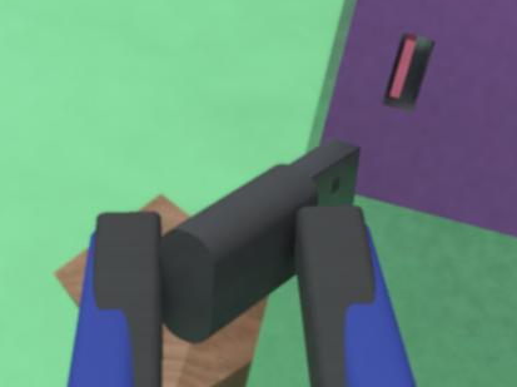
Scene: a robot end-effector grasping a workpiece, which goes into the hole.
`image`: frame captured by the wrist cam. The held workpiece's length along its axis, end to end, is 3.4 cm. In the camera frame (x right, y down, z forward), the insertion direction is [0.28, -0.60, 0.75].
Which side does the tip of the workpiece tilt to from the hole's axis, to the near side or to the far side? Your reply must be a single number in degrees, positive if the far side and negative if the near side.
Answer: 3
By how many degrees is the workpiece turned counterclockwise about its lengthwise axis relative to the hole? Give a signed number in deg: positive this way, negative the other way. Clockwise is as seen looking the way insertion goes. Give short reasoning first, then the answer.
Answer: Across its tip, its midline runs from (326, 177) to (356, 188)
Matched to the hole, that would run from (327, 175) to (355, 190)
So it's rolled about 9° counterclockwise
So: 9
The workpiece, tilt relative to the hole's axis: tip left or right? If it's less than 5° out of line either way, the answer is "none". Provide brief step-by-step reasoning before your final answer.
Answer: Tip at (341, 183)
30 mm back along its center line: (205, 274)
If it were straight, that would be at (300, 324)
The difference has a component of 105.5 px left
At about 8.82 px/mm, that's 105.5 / 8.82 = 12.0 mm
Its back end leans asin(12.0 / 30) = 24° that way, so its tip points right
So: Right
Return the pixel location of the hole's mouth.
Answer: (408, 73)
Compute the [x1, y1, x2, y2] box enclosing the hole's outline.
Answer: [381, 32, 435, 112]
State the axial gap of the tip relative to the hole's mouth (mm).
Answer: 32.8 mm
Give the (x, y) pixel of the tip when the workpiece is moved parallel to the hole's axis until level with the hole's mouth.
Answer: (374, 68)
